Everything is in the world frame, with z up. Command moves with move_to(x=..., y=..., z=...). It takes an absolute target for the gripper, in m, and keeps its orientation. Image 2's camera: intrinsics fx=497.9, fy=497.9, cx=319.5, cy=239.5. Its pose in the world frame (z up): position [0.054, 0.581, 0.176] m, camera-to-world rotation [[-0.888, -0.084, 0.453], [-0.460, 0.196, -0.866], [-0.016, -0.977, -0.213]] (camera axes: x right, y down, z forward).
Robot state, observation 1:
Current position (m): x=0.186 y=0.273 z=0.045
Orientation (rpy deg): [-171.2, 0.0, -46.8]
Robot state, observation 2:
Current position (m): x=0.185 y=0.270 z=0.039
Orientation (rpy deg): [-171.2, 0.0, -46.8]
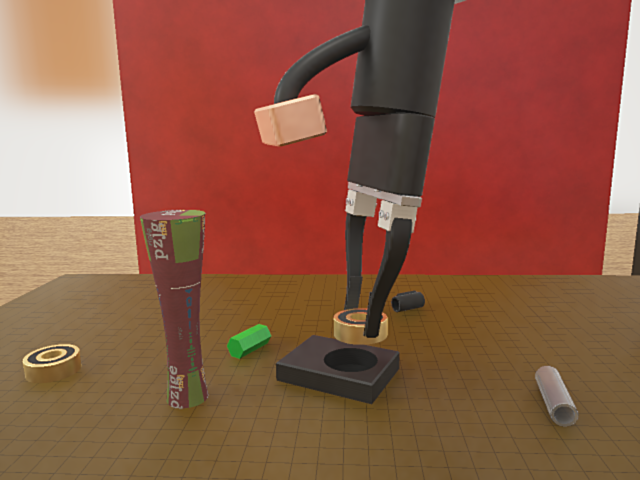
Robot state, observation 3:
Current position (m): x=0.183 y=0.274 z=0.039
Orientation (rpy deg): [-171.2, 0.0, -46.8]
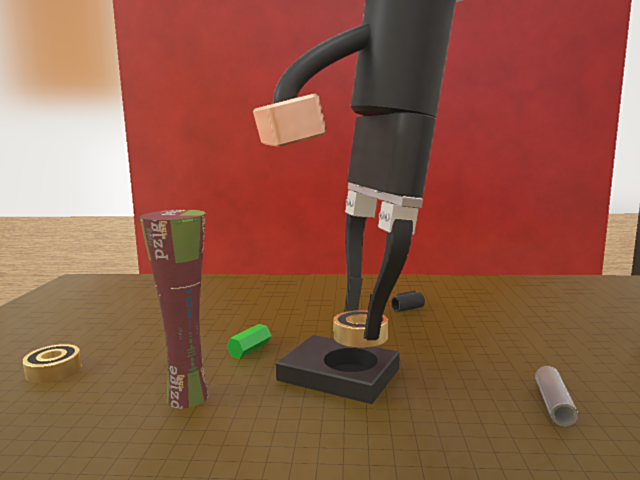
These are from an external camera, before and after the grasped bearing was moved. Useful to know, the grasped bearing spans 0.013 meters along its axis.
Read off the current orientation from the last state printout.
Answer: [-171.2, 0.0, -46.8]

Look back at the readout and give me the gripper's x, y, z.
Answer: x=0.183 y=0.274 z=0.039

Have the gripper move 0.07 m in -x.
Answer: move_to(x=0.113, y=0.274, z=0.039)

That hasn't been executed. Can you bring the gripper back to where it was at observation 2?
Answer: move_to(x=0.185, y=0.270, z=0.039)
